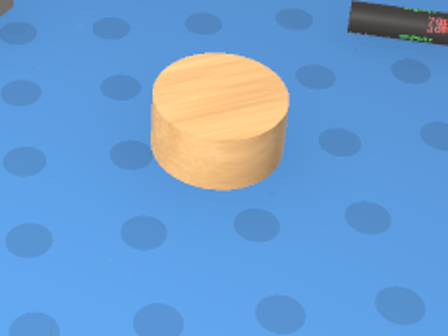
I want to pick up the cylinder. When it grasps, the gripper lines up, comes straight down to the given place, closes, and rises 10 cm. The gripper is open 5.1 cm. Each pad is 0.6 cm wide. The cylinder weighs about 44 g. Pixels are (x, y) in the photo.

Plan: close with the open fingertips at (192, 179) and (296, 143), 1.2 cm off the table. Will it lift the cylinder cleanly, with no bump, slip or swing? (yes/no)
no
